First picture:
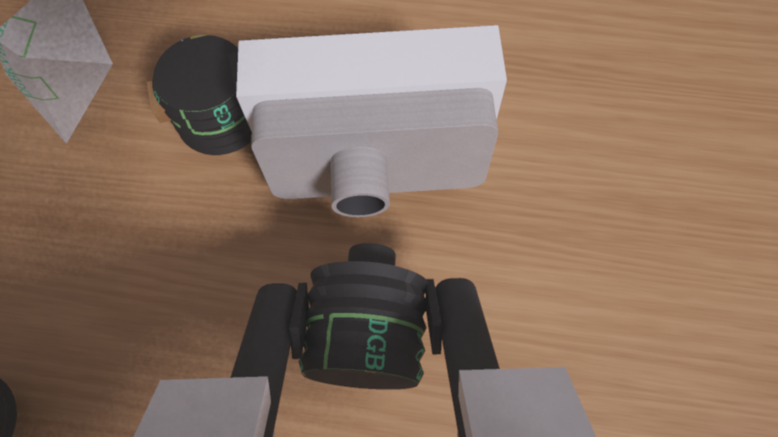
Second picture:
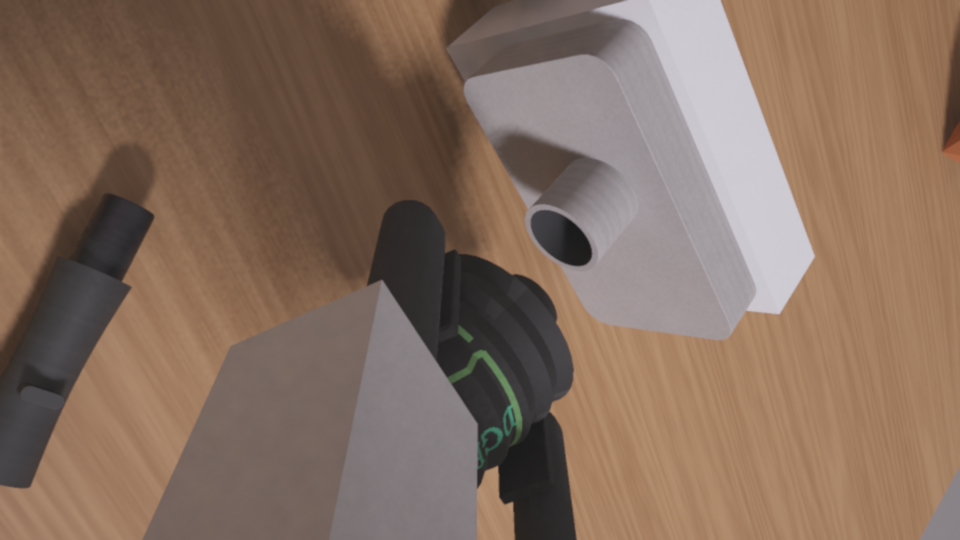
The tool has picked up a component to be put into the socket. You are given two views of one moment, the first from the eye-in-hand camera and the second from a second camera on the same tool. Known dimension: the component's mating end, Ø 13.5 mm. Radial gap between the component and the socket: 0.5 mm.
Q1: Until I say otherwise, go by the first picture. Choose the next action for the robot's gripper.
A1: Swing the component's tail end 8° right, pivoting on its leading end. Shift the component 3 mm left and 2 mm to the far side. Then slide it straight in.
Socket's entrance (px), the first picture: x=360, y=205
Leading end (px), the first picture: x=372, y=251
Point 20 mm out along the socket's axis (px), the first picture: x=363, y=269
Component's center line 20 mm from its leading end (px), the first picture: x=365, y=319
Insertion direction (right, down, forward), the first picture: [-0.06, -0.92, 0.39]
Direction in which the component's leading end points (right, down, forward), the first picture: [0.08, -0.92, 0.39]
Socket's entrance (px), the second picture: x=560, y=238
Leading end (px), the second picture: x=529, y=302
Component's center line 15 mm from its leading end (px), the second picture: x=478, y=350
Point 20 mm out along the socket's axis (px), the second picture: x=501, y=307
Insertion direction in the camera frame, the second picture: [0.60, -0.66, 0.46]
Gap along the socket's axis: 15 mm
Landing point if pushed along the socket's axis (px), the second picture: x=573, y=250
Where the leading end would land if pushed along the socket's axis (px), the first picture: x=370, y=202
